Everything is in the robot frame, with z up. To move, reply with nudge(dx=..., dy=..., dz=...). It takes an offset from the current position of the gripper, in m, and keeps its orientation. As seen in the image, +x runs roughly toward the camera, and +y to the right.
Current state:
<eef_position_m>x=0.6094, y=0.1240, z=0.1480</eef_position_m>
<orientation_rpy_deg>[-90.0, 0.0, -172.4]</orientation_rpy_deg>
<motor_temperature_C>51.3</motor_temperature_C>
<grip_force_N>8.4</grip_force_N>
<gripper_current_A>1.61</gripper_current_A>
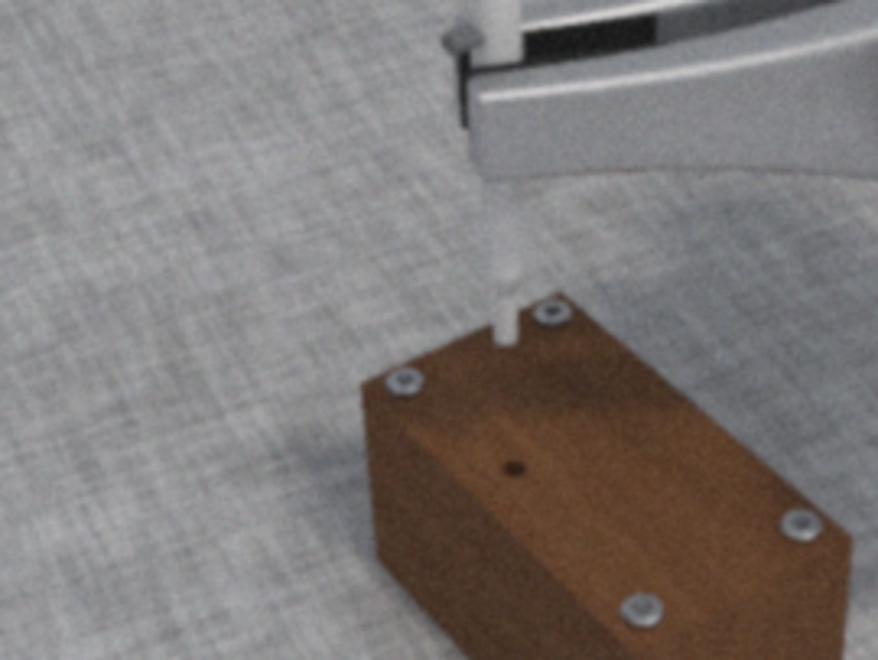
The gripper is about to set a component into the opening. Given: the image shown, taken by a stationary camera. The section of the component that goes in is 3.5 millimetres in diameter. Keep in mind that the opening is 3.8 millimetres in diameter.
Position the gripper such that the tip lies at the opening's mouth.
nudge(dx=-0.0015, dy=0.0004, dz=-0.0275)
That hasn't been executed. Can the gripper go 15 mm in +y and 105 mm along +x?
nudge(dx=0.1050, dy=0.0150, dz=0.0000)
